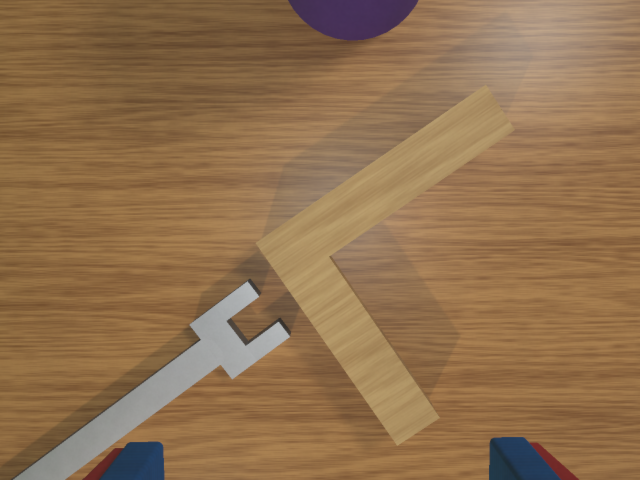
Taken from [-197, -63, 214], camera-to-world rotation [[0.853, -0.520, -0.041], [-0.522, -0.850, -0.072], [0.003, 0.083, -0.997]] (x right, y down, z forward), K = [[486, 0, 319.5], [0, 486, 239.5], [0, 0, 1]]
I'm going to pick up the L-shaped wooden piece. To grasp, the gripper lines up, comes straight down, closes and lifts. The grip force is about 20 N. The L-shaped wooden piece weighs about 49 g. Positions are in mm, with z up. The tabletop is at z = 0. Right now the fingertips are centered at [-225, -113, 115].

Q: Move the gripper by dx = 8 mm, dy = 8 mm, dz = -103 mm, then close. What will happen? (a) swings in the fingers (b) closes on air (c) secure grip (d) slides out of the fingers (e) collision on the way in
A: c
